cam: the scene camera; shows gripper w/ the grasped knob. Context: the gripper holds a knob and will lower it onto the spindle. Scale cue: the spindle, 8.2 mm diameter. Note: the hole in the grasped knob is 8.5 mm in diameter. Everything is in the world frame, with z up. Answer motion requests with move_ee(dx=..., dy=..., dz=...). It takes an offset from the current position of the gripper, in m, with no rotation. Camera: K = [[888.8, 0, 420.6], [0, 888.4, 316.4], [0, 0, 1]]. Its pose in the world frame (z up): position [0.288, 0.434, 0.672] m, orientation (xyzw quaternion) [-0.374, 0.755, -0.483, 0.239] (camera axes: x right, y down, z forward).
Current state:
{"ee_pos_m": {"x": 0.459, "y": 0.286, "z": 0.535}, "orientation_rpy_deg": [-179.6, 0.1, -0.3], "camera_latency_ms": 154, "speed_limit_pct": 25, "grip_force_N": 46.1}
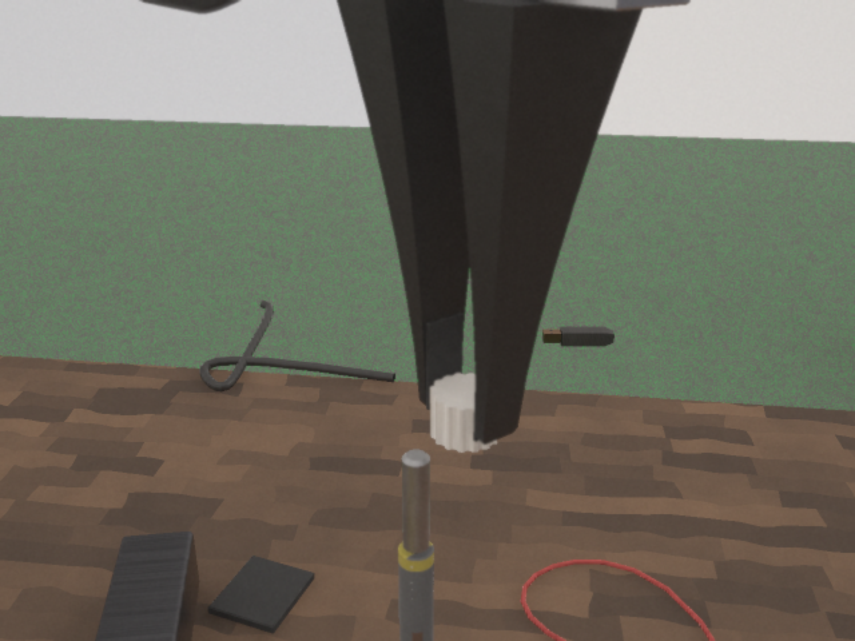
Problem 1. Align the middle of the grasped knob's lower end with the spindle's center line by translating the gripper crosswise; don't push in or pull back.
move_ee(dx=0.000, dy=0.019, dz=0.000)
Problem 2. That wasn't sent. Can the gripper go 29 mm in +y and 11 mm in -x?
move_ee(dx=-0.011, dy=0.029, dz=0.000)
